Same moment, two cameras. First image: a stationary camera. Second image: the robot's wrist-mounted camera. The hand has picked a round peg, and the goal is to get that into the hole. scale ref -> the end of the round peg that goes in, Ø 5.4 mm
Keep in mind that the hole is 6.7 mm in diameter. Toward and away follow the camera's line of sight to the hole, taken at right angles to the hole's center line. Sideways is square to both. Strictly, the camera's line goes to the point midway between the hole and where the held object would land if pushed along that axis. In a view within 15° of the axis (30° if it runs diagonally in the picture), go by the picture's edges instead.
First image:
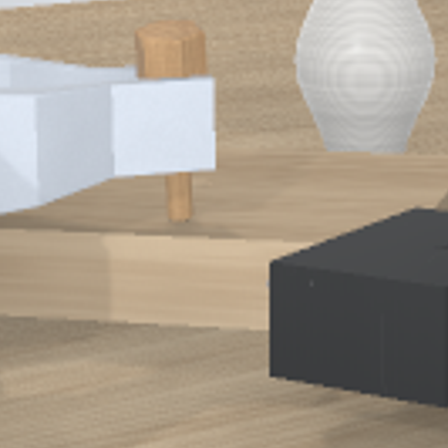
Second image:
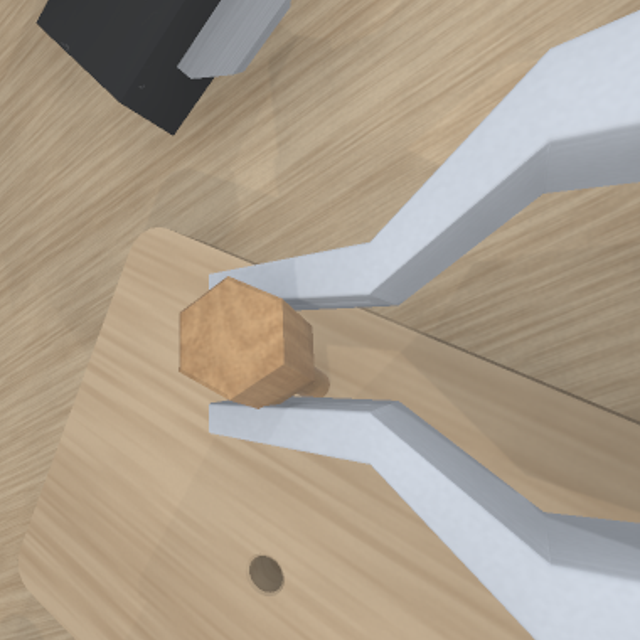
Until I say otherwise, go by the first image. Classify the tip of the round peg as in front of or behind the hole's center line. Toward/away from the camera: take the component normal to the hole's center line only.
in front
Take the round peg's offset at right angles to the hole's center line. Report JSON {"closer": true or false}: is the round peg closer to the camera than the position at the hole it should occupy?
{"closer": true}
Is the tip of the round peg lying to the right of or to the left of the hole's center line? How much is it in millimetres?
left, 3.3 mm
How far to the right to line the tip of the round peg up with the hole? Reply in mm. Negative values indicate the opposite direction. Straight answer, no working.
3.3
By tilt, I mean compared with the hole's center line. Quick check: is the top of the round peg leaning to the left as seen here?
Yes.
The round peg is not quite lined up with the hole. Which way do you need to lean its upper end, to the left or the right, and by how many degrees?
To the right, 2°
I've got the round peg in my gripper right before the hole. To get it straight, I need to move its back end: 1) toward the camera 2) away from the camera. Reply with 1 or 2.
2
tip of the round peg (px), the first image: (180, 216)
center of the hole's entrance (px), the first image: (195, 183)
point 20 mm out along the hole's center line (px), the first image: (194, 94)
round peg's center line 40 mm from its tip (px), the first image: (169, 33)
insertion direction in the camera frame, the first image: [0.01, 0.99, 0.11]
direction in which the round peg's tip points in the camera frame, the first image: [0.04, 0.95, 0.30]
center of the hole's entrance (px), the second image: (264, 574)
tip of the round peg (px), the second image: (314, 385)
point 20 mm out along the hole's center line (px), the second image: (213, 616)
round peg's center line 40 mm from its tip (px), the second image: (229, 336)
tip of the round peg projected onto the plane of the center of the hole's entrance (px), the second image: (315, 384)
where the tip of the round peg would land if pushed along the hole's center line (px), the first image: (180, 219)
